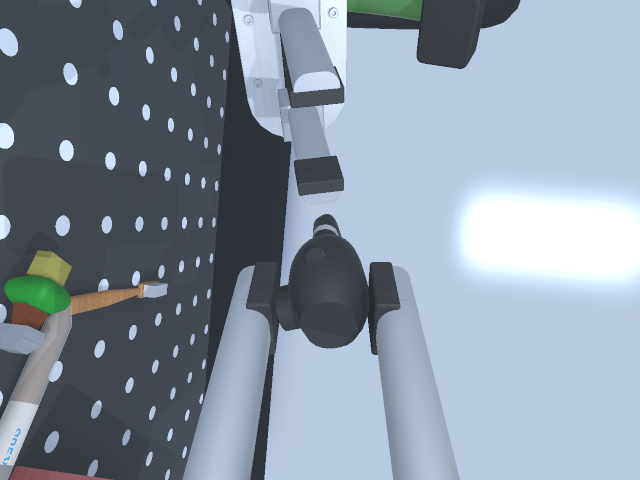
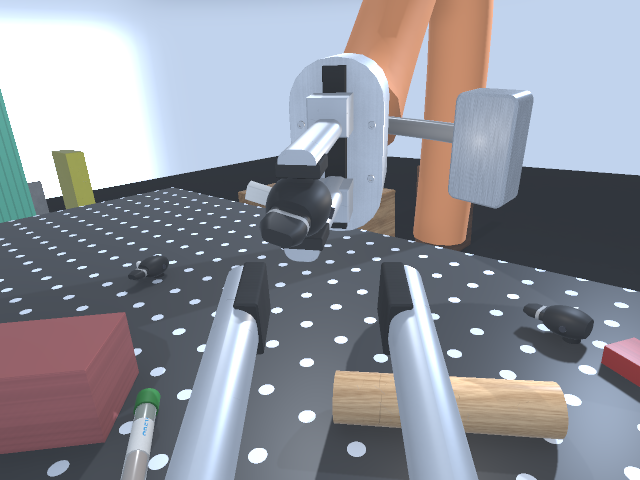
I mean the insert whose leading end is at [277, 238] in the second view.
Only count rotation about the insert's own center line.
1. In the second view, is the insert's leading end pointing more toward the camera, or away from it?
toward
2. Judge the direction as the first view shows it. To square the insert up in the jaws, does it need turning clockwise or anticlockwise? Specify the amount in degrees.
16° clockwise
